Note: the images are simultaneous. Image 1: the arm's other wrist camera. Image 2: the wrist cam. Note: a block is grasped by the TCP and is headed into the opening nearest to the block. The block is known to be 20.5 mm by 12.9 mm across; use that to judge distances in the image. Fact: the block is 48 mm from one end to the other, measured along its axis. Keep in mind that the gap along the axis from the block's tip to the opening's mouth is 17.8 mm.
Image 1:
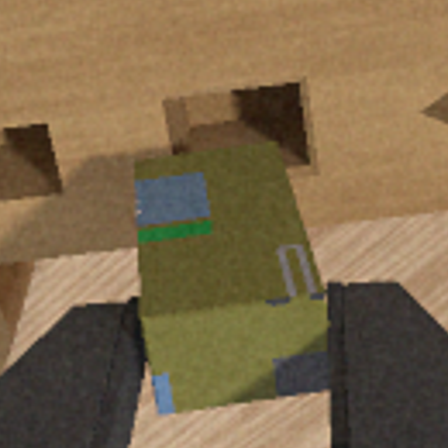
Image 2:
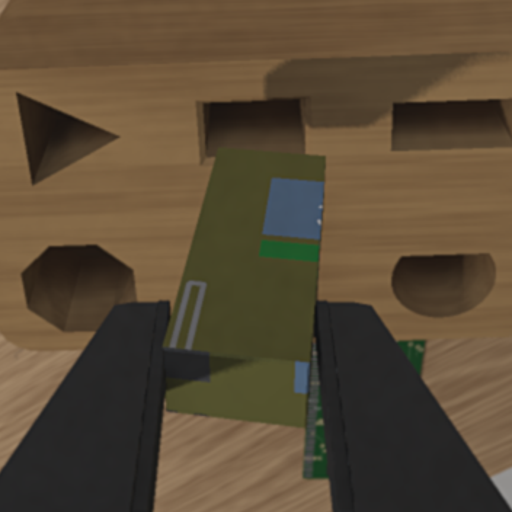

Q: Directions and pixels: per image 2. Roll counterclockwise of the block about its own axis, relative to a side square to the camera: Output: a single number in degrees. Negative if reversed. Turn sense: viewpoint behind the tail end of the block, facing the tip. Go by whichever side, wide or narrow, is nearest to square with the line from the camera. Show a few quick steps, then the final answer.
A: Across its tip, its midline runs from (218, 173) to (324, 182)
Square to the camera, that would run from (219, 168) to (324, 188)
So it's rolled about 7° counterclockwise
So: 7
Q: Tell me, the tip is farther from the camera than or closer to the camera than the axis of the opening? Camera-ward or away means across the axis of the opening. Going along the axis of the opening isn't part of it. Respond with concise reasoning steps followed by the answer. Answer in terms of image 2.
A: Image 2: tip at (271, 178), opening at (254, 132)
Image 1: tip at (211, 191), opening at (236, 135)
Let g be the gap along the axis, d the offset away from image 2's camera, and s the offset to the right in image 2
s ≈ 3.0 mm
In image 2 it looks 8.8 mm out along the axis: 0.55 g + 0.84 d - 0.01 s = 8.8
In image 1 it looks 8.4 mm out along the axis: 0.37 g - 0.89 d + 0.26 s = 8.4
Solving: g = 17.8 mm, d = -1.2 mm
So: Closer
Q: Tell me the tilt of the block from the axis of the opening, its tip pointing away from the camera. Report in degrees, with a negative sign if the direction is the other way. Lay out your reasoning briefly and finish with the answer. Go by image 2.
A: Tip at (271, 178)
30 mm back along its center line: (251, 293)
If it were straight, that would be at (277, 291)
The difference has a component of 1.7 px farther from the camera
At about 4.81 px/mm, that's 1.7 / 4.81 = 0.4 mm
Its tail end leans asin(0.4 / 30) = 1° that way, so its tip points closer to the camera
So: -1
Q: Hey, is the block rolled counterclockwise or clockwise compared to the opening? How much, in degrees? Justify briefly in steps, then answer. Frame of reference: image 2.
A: Across its tip, its midline runs from (218, 173) to (324, 182)
Matched to the opening, that would run from (219, 175) to (324, 180)
So it's rolled about 2° clockwise
So: Clockwise, 2°
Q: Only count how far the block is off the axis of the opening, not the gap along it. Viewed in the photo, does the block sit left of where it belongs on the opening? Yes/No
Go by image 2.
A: No
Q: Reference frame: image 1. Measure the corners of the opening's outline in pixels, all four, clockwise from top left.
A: (160, 102), (298, 84), (310, 168), (176, 184)
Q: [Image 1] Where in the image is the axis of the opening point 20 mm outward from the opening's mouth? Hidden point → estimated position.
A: (229, 188)
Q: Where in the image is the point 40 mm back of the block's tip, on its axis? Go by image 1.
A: (234, 321)
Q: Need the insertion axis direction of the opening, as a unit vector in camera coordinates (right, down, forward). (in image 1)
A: [0.02, -0.52, 0.86]
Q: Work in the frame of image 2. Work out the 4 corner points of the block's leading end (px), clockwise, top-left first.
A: (218, 146), (326, 154), (323, 209), (219, 200)
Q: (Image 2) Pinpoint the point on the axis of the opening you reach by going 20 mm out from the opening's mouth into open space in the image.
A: (256, 190)
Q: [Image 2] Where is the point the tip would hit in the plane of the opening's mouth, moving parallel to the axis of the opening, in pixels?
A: (268, 127)
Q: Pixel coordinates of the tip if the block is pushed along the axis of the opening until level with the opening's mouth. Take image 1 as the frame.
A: (218, 144)
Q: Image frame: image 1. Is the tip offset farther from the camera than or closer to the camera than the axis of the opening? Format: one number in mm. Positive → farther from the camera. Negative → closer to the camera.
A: 1.9
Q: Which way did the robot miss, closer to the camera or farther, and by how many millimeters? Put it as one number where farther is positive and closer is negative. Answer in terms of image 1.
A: +1.9 mm
